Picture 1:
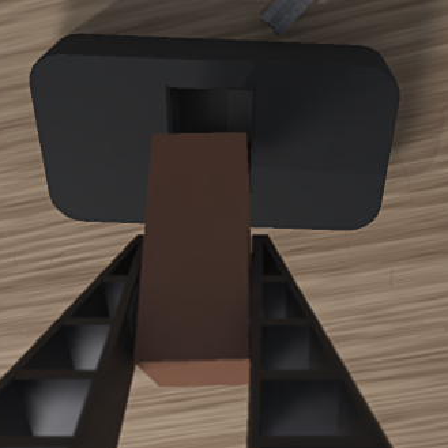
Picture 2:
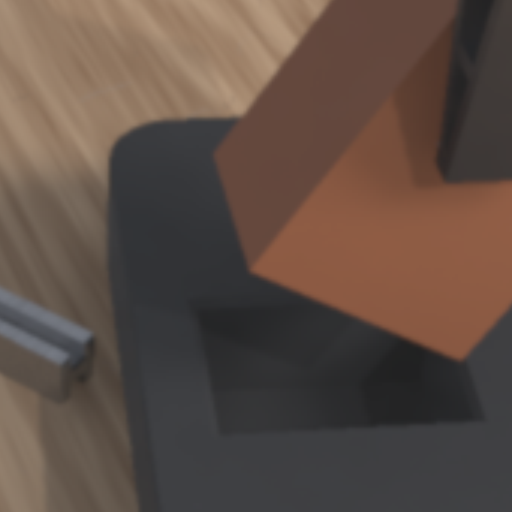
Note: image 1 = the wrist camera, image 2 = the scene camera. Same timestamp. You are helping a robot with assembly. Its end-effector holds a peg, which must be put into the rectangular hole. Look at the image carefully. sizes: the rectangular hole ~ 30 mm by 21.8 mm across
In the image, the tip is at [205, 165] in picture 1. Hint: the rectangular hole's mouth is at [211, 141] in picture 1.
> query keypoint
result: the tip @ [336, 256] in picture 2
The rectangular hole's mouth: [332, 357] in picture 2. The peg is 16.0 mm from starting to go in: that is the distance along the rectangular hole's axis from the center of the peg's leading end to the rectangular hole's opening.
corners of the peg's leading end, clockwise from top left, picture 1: [152, 134], [246, 132], [249, 191], [171, 193]
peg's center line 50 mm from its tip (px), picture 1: [199, 371]
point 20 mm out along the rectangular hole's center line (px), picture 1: [204, 177]
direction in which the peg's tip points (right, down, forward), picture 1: [-0.02, -0.88, 0.47]
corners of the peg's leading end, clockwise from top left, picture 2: [213, 154], [411, 243], [460, 360], [249, 270]
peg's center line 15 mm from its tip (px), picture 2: [414, 161]
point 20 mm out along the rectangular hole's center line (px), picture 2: [348, 227]
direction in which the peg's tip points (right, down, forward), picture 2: [-0.54, 0.72, 0.44]
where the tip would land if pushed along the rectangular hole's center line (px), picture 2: [323, 358]
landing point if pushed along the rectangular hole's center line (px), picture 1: [210, 138]

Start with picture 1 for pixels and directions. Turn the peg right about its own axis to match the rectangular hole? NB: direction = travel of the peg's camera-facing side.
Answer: yes

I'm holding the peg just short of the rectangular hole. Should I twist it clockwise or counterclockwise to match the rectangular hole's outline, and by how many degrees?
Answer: Clockwise, 3 degrees.

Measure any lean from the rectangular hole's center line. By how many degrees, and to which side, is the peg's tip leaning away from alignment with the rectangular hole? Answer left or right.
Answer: 8 degrees, left

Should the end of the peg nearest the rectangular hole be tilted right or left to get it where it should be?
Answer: right

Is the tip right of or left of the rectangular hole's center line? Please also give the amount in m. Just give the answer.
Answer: left, 0.0003 m

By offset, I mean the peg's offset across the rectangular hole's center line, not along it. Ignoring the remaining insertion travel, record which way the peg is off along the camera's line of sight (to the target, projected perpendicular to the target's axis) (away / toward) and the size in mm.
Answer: Toward, 1.0 mm

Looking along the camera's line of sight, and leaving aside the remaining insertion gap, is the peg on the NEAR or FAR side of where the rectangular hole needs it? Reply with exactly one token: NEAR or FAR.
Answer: NEAR

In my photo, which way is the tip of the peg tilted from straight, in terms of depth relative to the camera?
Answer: Toward the camera

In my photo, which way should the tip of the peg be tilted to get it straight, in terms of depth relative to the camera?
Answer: Away from the camera

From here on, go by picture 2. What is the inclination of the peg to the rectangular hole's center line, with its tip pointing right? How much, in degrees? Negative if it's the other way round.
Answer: -30

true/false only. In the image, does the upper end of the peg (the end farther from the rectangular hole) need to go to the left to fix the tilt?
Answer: true
